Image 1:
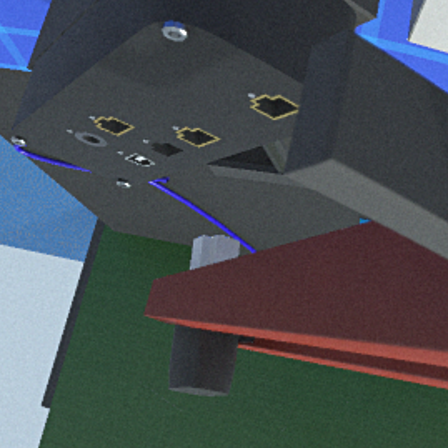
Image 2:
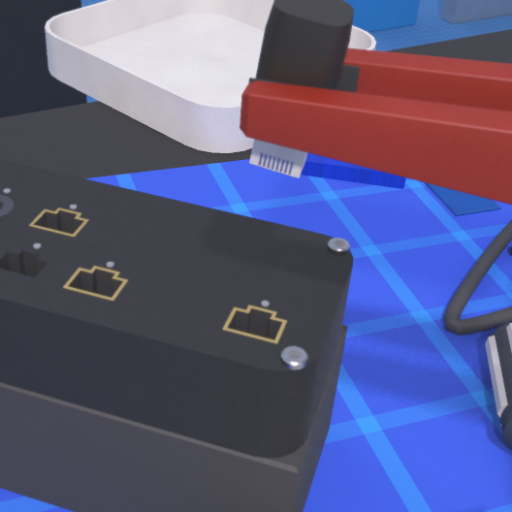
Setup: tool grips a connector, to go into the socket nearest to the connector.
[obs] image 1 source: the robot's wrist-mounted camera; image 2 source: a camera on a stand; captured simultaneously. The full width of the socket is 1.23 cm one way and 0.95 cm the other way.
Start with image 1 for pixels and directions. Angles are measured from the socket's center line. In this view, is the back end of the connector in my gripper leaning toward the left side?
No

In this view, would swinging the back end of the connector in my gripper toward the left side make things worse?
No

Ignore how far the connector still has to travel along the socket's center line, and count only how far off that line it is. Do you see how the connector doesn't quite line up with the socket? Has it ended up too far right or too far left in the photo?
It's ended up too far left.

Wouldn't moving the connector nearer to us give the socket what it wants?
No

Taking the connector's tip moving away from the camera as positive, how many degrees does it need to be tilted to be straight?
-4°

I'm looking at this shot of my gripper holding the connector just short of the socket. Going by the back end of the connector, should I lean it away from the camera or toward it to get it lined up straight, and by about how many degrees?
Away from the camera, 4°
